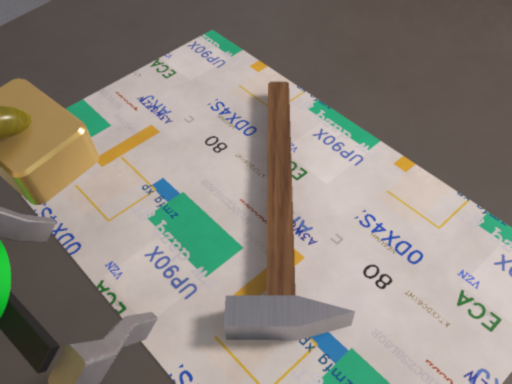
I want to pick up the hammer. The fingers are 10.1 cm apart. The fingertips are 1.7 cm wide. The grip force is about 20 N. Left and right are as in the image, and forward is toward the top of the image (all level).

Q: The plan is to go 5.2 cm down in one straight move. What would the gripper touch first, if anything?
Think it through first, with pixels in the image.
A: Path of the gripper's tip: [94, 274] to [113, 309]
Height above the table: 5.1 cm to -0.1 cm
After 4.6 cm, a finger hits the table at [64, 274].
Answer: The table
